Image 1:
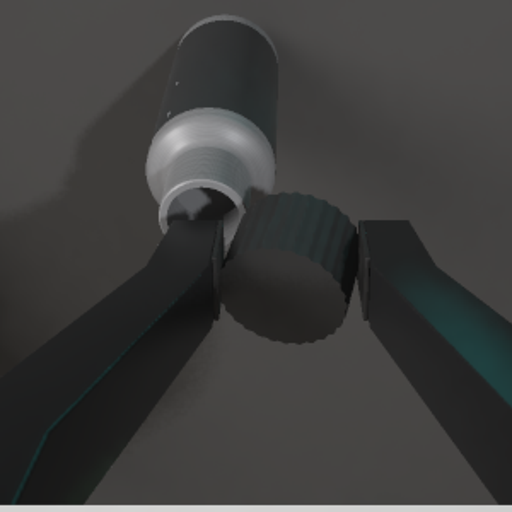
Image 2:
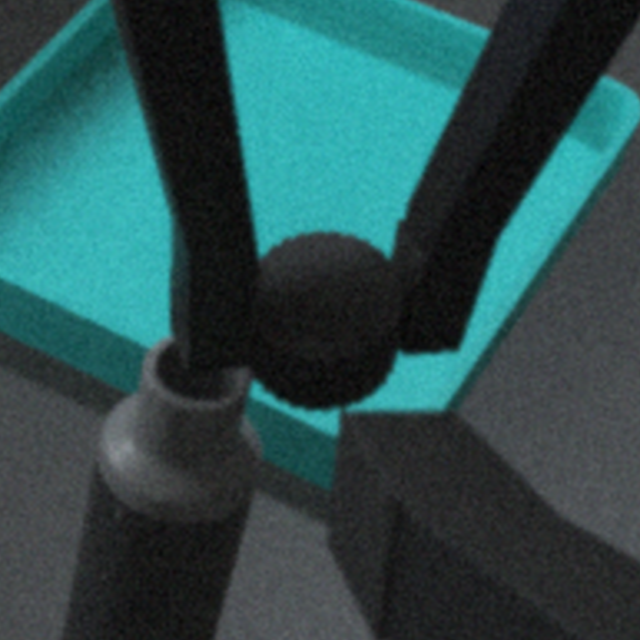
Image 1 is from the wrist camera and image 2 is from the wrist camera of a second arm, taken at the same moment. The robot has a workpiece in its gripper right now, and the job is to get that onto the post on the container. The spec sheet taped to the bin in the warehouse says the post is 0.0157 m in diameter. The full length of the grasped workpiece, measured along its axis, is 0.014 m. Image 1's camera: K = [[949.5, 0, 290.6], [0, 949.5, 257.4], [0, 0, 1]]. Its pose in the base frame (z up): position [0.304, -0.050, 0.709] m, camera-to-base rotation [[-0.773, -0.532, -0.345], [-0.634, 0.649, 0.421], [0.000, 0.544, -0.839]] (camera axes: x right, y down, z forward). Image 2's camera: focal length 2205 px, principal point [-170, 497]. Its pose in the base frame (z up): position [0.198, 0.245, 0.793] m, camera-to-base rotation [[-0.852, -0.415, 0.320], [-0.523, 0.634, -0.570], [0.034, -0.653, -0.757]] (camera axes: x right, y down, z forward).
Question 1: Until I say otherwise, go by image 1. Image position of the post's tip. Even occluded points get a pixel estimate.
[203, 219]
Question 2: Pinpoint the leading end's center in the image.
[300, 241]
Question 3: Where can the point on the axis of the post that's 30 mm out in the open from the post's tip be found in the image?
[187, 324]
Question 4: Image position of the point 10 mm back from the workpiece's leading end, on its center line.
[286, 281]
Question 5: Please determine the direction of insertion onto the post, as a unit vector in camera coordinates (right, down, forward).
[0.00, -0.54, 0.84]
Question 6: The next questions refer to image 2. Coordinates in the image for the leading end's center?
[321, 348]
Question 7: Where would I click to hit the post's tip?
[199, 369]
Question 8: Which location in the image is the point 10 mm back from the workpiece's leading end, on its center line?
[322, 309]
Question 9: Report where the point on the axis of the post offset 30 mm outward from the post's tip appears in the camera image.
[235, 212]
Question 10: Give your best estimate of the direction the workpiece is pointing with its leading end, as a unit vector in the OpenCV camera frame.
[0.17, 0.48, 0.86]
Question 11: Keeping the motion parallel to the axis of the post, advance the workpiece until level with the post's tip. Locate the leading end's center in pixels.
[315, 369]
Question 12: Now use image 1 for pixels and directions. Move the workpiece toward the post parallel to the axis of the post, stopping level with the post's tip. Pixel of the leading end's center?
[300, 228]
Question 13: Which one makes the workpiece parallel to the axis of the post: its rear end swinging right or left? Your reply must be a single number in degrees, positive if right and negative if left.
+12
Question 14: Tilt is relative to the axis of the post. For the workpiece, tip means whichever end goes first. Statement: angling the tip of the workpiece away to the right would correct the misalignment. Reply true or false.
false
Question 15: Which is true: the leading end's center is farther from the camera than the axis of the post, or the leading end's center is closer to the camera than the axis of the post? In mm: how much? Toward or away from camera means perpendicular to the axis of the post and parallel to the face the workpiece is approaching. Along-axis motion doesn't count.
farther, 0.4 mm
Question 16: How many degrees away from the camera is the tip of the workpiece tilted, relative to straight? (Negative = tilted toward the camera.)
-11°
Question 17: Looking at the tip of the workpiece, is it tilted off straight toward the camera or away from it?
Toward
